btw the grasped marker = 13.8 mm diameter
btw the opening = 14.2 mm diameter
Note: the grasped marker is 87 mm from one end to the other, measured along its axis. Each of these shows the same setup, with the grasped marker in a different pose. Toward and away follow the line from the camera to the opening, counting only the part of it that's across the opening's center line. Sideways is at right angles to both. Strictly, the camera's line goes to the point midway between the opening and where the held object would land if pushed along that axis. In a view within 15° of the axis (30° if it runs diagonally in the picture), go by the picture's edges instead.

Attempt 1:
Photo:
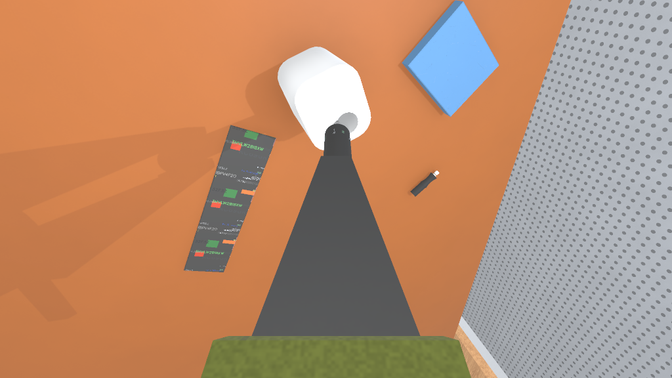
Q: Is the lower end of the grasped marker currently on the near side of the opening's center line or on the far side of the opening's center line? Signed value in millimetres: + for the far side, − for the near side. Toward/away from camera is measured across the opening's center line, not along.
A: -6.6
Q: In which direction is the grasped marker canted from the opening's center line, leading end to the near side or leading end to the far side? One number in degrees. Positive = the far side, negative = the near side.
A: 13
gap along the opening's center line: 1.1 mm

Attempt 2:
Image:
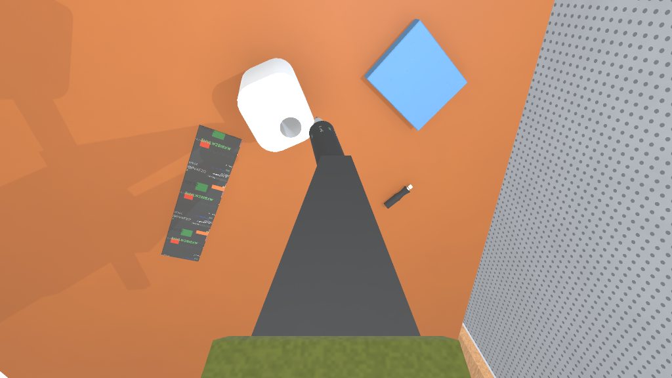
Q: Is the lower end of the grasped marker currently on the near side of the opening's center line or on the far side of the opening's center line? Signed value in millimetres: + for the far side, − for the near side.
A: -9.9
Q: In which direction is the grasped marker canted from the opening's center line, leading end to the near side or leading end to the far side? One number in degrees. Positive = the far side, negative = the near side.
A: -5
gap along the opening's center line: 21.4 mm

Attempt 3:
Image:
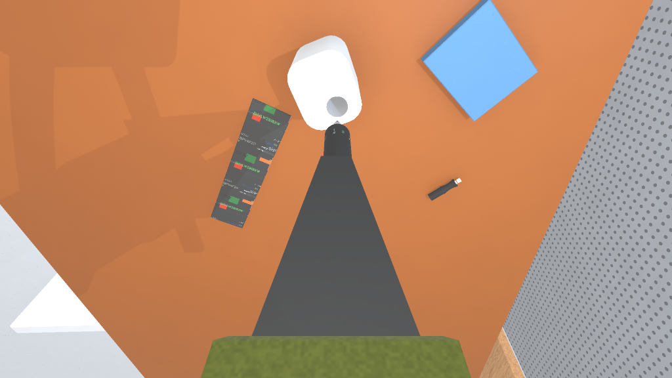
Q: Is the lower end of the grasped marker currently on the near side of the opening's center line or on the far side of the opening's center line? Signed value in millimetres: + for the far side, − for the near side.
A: 0.0
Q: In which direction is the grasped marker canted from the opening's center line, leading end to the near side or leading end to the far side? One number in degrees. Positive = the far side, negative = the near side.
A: 0
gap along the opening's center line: 23.3 mm
